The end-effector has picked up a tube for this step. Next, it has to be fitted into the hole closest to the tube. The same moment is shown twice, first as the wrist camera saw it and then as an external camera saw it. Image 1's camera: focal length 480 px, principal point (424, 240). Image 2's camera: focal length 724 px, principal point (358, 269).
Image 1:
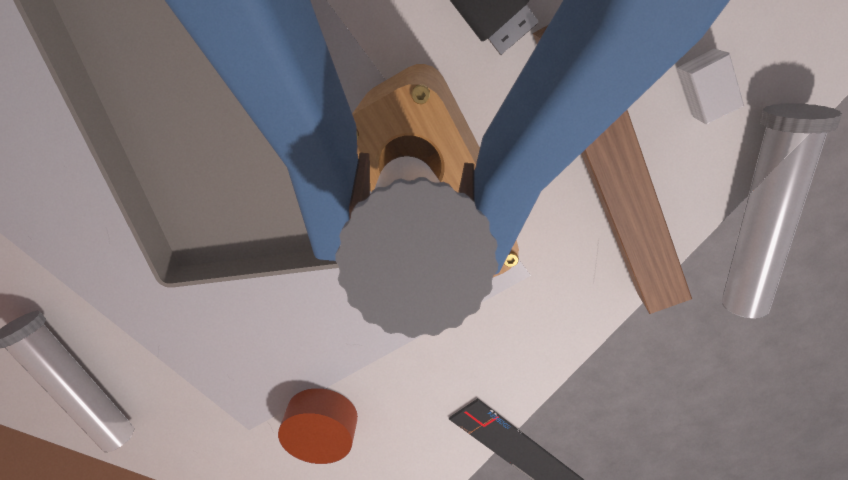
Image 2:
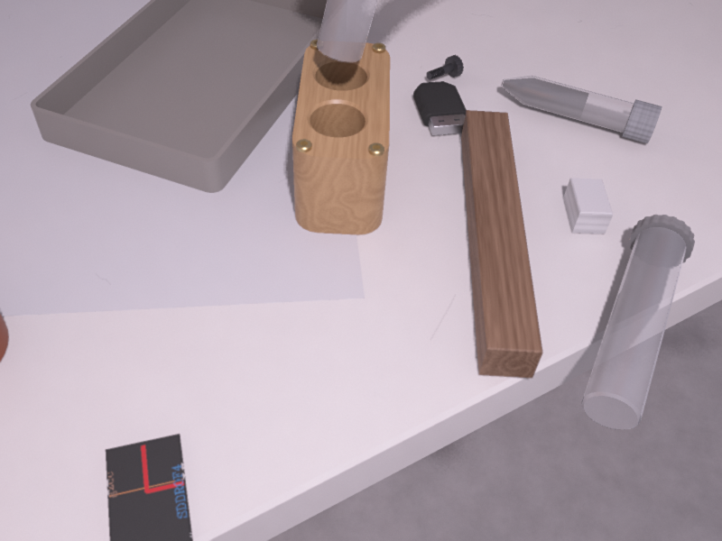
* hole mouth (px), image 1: (409, 167)
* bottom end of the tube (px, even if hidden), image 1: (406, 185)
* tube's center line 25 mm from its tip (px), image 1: (408, 195)
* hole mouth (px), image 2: (341, 73)
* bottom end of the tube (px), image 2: (338, 52)
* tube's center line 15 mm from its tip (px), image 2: (347, 21)
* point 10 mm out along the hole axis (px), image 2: (341, 54)
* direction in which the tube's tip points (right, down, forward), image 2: [-0.26, 0.75, 0.61]
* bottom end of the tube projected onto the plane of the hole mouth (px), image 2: (338, 76)
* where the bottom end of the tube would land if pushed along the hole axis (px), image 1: (409, 173)
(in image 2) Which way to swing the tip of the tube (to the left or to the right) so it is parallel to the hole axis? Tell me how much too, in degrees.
right, 13 deg
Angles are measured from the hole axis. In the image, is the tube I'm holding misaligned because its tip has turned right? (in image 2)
No
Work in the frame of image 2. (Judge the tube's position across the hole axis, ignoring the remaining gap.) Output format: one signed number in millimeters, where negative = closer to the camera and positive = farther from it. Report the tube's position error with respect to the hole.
-2.0
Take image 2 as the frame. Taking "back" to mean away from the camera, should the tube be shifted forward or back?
back
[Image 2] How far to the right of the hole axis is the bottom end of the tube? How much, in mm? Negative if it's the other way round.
-1.4
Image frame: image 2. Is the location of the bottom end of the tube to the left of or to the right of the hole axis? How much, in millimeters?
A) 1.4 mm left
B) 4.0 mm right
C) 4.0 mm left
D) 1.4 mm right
A
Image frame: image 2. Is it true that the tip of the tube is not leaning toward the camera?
No
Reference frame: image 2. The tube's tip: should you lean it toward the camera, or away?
away
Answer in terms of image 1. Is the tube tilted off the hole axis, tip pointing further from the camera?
yes
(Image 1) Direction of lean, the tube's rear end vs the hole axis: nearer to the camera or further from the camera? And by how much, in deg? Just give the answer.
nearer, 16 deg
